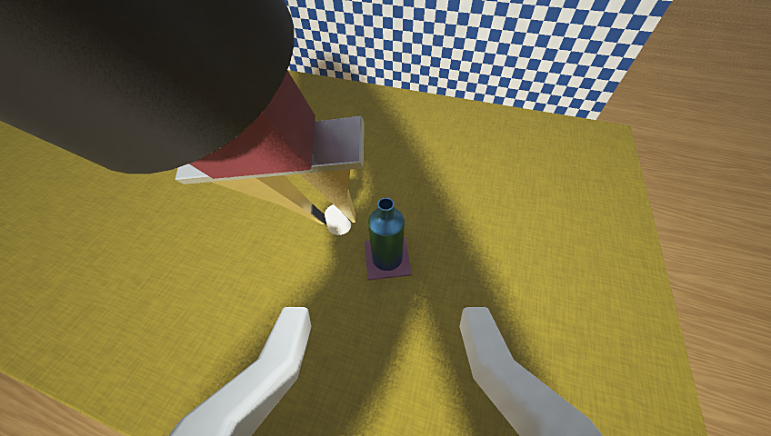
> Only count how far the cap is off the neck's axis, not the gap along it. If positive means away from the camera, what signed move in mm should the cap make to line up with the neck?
+18.9 mm
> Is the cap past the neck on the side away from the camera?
No
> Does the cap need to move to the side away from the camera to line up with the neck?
Yes
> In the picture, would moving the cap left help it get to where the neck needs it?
No
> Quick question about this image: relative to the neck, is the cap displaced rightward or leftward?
It's displaced leftward.
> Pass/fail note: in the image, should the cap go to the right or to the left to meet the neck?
To the right
